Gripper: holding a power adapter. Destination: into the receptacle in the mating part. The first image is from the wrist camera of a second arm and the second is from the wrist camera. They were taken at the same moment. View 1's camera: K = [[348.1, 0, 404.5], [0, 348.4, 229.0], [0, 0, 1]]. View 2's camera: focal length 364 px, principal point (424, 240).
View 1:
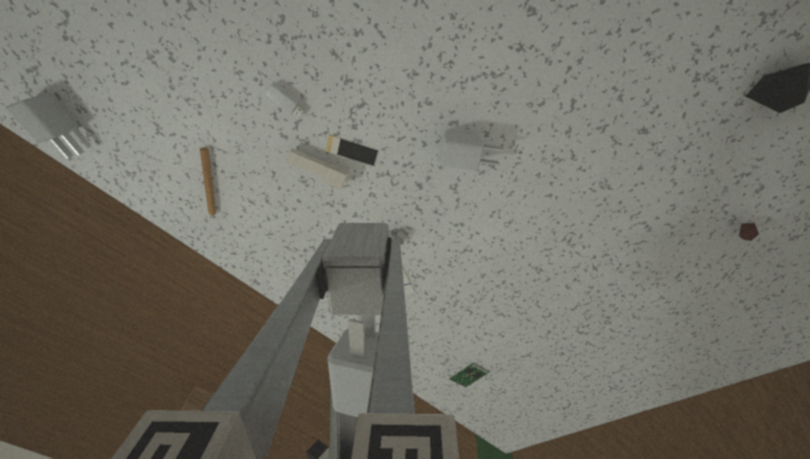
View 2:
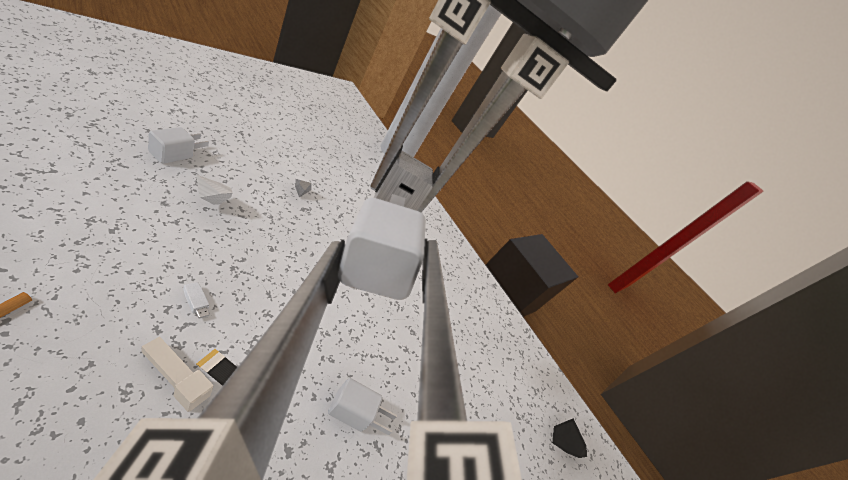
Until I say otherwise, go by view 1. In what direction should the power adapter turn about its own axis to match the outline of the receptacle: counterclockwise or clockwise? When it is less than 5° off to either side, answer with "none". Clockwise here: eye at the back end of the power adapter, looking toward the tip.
clockwise

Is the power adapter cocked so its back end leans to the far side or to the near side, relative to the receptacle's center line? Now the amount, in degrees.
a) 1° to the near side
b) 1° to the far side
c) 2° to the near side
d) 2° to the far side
c

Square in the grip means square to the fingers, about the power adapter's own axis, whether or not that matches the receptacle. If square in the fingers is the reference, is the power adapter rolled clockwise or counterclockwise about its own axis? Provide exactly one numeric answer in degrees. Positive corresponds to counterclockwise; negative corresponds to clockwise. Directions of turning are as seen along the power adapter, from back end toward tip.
-20

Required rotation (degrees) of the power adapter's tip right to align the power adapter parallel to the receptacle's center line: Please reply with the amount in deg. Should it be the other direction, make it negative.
-1

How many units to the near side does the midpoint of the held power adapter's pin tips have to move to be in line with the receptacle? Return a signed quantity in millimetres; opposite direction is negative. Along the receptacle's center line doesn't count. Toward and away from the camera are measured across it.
1.3

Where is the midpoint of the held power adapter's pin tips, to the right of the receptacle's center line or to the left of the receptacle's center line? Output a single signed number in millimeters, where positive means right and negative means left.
-1.0
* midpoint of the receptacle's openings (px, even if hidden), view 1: (362, 291)
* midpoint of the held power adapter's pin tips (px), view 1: (361, 310)
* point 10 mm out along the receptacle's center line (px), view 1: (364, 311)
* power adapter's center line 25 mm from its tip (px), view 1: (364, 356)
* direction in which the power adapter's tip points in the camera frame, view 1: [0.01, -0.91, -0.41]
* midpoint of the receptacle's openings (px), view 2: (400, 199)
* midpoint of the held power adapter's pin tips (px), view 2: (394, 209)
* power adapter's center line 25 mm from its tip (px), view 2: (388, 234)
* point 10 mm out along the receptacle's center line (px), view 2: (398, 208)
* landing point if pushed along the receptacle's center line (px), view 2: (396, 199)
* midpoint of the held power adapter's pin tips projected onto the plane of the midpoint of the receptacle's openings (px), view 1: (359, 289)

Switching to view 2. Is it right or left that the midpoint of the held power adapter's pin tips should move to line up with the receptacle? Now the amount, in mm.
1.5 mm right

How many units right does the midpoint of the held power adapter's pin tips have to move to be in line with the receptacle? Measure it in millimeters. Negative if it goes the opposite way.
1.5
